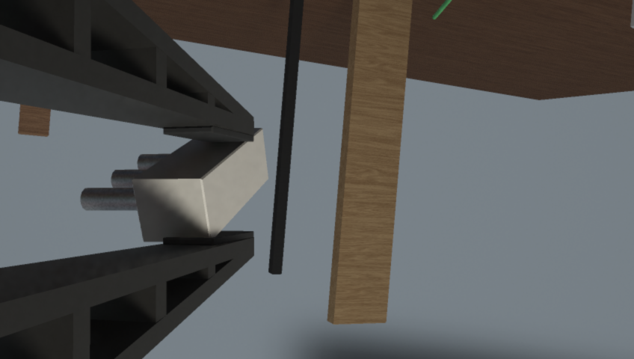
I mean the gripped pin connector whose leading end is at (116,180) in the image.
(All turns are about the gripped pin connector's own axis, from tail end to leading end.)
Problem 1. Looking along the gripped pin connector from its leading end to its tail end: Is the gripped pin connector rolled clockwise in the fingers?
yes
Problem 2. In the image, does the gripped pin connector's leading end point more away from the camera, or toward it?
away
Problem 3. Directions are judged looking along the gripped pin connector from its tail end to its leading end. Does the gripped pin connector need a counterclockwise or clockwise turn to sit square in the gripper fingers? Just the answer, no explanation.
clockwise
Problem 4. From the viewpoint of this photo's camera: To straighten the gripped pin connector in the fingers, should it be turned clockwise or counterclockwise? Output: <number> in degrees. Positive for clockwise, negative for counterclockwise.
+20
